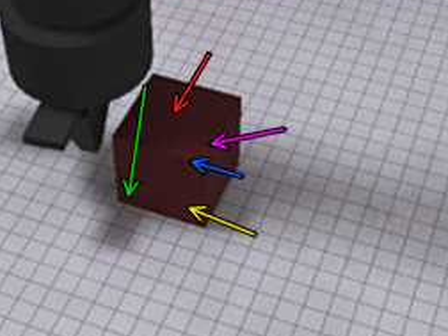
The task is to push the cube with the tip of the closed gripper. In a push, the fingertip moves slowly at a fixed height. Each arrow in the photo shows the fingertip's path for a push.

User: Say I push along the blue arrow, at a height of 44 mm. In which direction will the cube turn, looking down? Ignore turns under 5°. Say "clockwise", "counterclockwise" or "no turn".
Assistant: clockwise
